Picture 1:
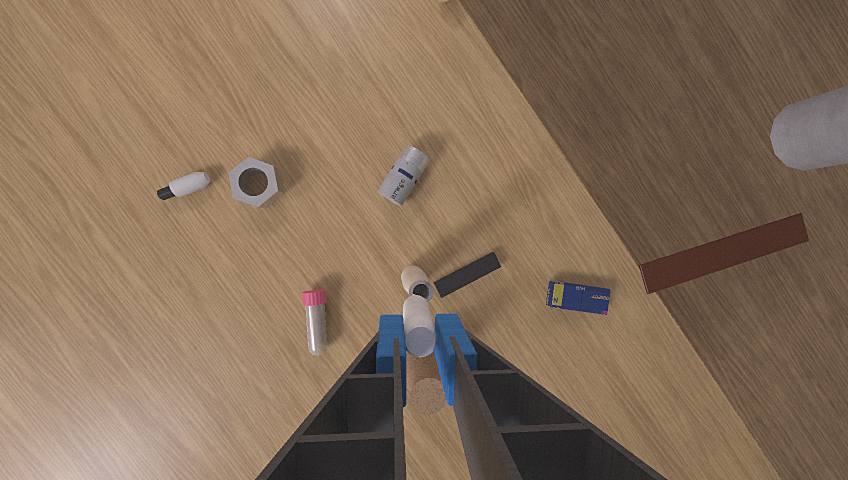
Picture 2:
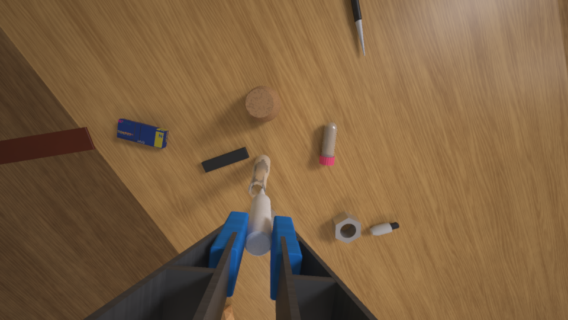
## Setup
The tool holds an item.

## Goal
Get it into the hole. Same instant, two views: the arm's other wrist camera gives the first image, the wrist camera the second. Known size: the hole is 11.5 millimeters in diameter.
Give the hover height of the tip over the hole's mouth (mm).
2

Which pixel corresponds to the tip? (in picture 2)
(262, 189)

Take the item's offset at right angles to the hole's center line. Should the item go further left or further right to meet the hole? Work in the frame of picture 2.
left

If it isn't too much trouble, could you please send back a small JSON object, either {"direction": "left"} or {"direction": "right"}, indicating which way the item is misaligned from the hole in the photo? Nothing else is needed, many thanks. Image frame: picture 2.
{"direction": "right"}

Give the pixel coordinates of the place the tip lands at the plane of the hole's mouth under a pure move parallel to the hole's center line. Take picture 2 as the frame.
(262, 188)

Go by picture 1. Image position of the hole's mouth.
(421, 292)

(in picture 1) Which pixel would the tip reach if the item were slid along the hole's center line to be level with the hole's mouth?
(413, 295)

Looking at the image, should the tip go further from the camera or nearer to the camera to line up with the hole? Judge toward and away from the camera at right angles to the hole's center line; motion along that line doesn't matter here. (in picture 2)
further

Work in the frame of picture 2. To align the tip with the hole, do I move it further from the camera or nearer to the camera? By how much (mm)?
2 mm further

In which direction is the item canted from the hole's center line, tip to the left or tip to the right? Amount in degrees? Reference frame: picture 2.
1 degree left

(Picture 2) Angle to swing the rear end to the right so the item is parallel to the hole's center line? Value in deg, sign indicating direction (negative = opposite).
-1

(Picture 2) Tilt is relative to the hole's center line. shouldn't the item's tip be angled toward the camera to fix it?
yes

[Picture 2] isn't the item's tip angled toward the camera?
no

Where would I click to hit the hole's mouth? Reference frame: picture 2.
(256, 190)

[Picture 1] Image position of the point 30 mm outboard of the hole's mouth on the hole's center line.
(425, 299)

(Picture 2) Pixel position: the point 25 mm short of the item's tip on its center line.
(261, 199)

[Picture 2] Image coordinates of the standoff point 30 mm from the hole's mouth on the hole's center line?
(253, 204)

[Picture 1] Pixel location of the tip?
(414, 295)

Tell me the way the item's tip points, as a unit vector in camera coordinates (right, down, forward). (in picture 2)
[-0.08, -0.19, 0.98]

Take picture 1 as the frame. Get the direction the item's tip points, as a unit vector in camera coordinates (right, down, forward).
[-0.06, -0.07, 1.00]
